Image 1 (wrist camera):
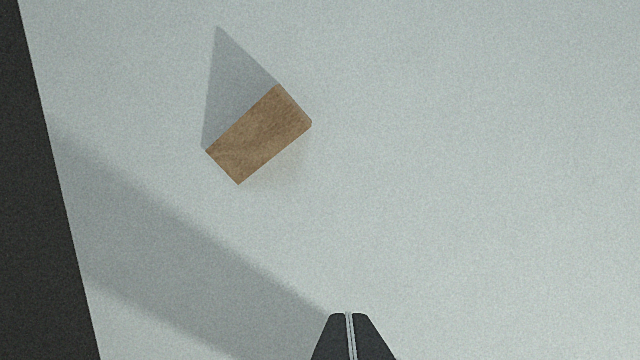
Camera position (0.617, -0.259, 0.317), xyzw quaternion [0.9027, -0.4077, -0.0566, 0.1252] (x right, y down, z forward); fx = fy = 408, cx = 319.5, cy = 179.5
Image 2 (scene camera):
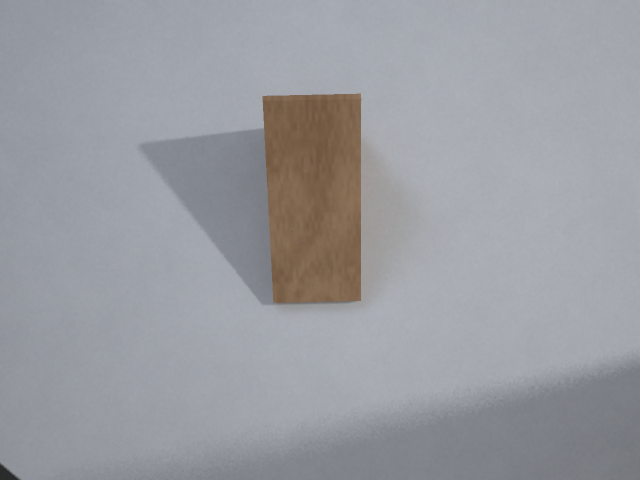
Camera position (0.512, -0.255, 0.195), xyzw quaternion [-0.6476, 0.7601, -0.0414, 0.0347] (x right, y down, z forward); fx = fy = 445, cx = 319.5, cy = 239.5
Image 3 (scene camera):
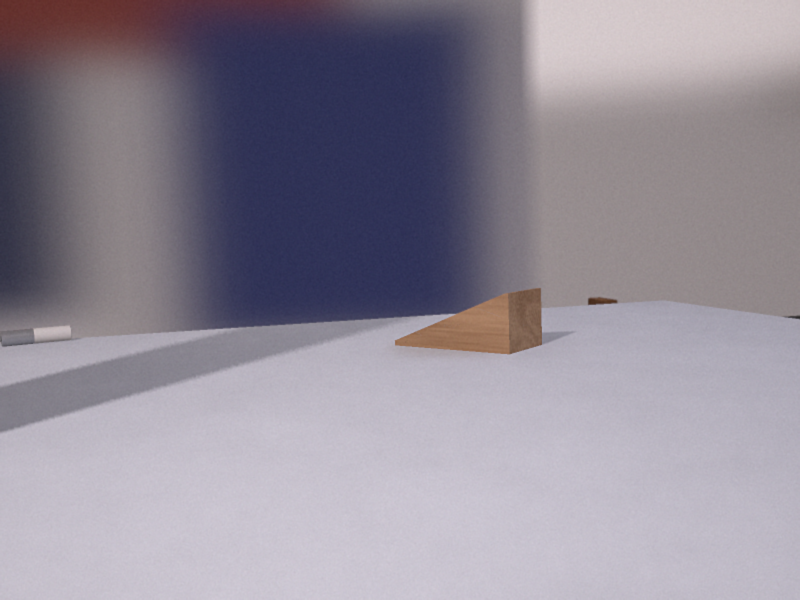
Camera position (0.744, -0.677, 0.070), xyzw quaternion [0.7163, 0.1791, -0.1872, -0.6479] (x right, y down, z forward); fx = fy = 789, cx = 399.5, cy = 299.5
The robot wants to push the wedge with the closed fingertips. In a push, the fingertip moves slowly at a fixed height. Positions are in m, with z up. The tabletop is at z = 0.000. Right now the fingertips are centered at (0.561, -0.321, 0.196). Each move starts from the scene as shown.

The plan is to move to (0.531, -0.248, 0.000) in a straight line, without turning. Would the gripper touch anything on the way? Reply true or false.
true

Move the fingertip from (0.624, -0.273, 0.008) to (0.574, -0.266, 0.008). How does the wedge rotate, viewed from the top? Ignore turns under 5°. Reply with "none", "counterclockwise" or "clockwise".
none

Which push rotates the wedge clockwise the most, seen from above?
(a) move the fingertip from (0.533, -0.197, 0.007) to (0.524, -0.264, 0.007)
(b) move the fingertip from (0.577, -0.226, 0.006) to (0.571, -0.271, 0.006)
(b)

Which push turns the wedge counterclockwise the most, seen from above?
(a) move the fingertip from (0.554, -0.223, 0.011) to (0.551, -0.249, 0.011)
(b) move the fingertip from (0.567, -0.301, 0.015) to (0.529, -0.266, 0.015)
(a)
